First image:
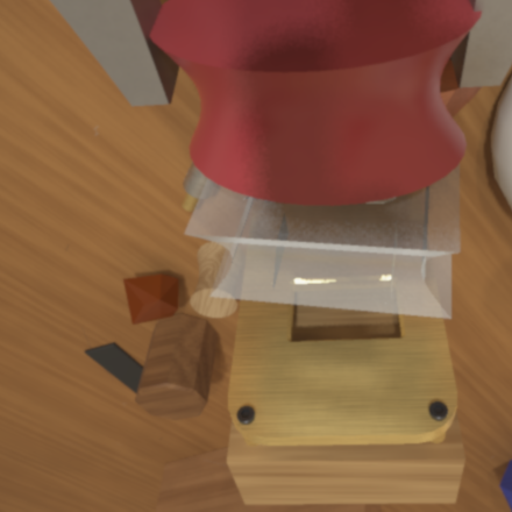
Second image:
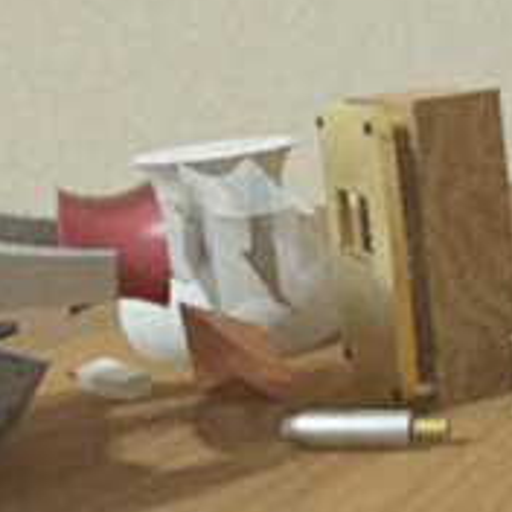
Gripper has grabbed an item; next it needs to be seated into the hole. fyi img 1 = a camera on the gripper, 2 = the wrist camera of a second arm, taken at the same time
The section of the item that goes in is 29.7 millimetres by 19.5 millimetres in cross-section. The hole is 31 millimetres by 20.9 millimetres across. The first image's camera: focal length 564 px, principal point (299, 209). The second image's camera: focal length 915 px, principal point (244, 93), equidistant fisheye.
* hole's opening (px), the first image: (344, 306)
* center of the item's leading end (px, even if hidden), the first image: (338, 278)
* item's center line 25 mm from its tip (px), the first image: (330, 215)
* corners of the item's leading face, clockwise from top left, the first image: (300, 253), (384, 259), (379, 306), (290, 298)
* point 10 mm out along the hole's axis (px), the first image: (342, 285)
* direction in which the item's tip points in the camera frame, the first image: [0.12, 0.69, 0.72]
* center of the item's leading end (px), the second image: (306, 226)
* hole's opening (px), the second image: (353, 225)
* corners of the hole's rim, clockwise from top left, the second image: (335, 188), (366, 199), (374, 265), (342, 249)
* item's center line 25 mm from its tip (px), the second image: (229, 235)
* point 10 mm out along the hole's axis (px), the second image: (324, 231)
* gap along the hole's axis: 16.0 mm
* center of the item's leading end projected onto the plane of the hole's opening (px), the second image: (353, 218)
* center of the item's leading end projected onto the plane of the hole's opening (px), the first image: (341, 314)

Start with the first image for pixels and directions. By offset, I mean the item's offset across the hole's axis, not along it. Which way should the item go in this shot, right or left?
It should go right.

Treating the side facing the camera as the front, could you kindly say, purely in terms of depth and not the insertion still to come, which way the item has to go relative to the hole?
Toward the back

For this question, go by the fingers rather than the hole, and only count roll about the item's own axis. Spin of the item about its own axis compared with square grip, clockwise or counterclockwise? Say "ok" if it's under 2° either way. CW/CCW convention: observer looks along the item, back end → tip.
clockwise

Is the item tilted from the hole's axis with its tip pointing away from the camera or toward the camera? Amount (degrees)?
3° away

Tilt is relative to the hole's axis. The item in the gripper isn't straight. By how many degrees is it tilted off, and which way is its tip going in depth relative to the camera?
3°, tip away from the camera

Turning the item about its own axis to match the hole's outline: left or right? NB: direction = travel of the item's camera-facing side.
right

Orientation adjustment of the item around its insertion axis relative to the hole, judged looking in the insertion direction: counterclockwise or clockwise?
counterclockwise

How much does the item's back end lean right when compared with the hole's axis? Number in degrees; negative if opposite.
-1
